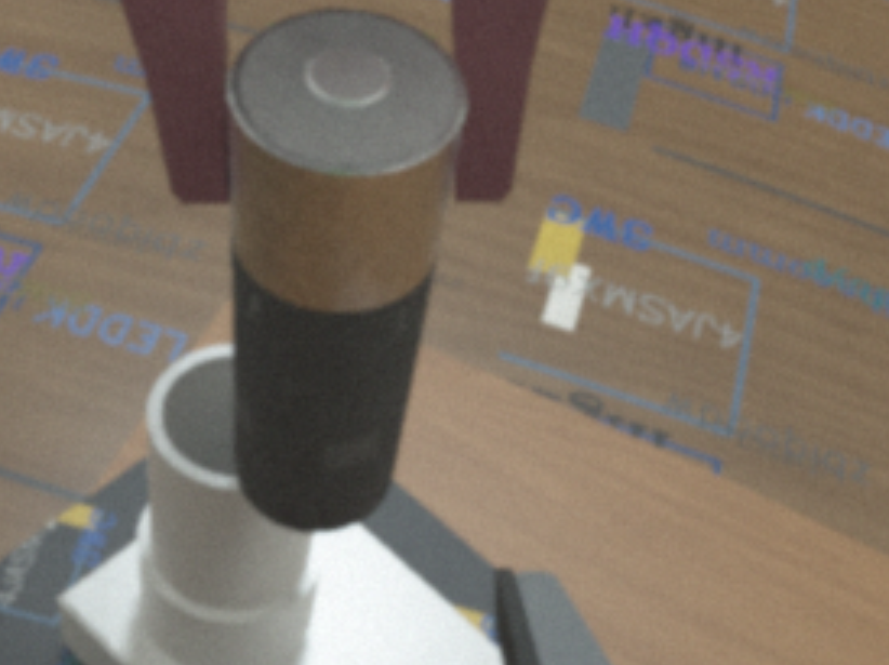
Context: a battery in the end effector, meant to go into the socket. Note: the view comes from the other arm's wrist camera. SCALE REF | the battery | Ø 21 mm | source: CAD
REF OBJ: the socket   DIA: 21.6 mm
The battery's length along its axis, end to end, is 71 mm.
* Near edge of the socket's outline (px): (231, 477)
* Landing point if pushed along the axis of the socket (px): (312, 475)
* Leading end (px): (314, 463)
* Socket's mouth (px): (240, 413)

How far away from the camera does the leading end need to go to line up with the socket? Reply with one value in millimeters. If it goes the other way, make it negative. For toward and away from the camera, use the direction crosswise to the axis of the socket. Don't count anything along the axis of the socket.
9.0

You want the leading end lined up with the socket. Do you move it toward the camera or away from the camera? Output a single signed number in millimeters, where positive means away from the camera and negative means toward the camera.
9.0

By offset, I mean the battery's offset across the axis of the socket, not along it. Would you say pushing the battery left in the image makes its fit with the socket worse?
No

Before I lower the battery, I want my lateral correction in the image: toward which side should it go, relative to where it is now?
The left.
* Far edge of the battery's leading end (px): (320, 395)
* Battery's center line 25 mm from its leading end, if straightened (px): (333, 337)

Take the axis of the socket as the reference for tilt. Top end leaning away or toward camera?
toward

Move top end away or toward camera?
away

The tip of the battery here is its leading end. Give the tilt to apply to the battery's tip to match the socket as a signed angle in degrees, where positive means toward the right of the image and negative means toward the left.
-2°

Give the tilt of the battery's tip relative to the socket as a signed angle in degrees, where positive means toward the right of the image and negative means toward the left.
+2°
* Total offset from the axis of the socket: 13.9 mm
